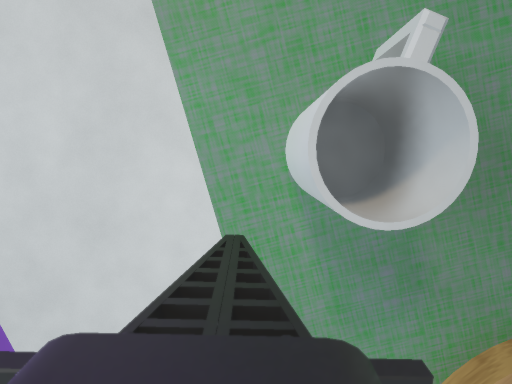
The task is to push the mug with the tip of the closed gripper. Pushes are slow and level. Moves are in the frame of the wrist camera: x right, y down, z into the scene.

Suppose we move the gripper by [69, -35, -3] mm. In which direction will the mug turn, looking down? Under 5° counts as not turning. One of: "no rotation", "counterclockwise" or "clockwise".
counterclockwise

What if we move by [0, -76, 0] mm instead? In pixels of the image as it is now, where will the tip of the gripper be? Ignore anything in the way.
[234, 105]

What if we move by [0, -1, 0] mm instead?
[234, 245]

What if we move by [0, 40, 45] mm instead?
[239, 292]

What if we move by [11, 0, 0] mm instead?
[254, 246]
